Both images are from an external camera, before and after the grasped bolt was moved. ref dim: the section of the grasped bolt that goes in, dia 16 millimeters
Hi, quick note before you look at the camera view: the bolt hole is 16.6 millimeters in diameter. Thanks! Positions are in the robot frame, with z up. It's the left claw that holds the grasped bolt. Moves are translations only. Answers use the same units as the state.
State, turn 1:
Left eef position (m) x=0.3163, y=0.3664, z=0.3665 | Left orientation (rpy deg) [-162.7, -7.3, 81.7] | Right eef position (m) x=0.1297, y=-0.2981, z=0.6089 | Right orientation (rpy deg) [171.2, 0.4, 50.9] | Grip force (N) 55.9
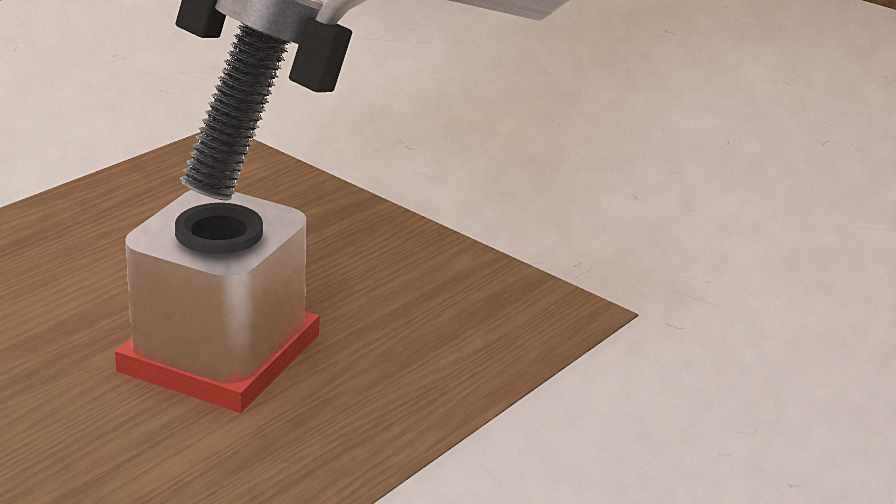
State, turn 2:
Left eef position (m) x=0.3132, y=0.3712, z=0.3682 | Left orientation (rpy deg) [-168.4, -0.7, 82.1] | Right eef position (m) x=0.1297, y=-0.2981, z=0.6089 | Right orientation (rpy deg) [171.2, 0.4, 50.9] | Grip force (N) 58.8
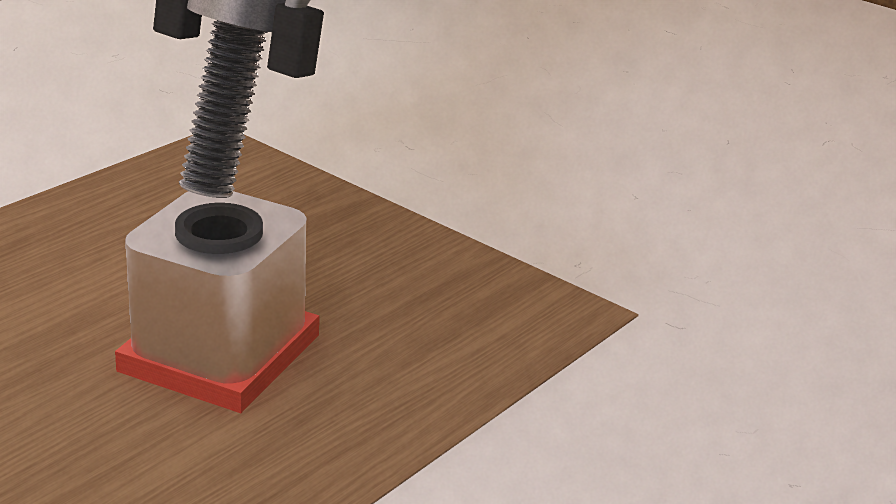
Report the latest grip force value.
58.8 N

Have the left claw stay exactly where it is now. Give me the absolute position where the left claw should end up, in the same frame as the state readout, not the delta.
x=0.3132, y=0.3712, z=0.3682
